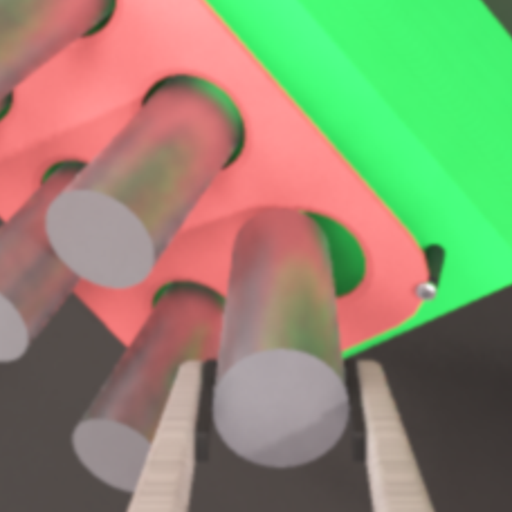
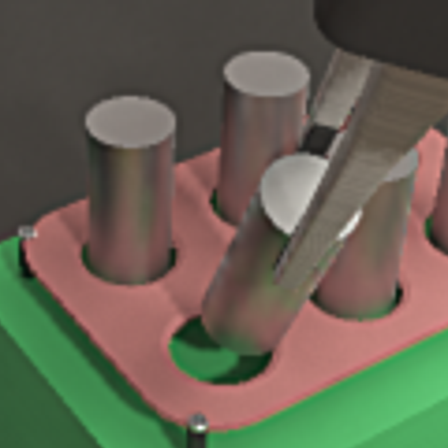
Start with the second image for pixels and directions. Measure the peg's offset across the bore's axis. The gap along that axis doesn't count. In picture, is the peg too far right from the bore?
Yes
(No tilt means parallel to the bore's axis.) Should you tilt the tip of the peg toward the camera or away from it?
toward
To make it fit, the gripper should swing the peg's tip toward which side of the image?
Right
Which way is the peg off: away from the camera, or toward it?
away
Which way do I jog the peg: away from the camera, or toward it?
toward
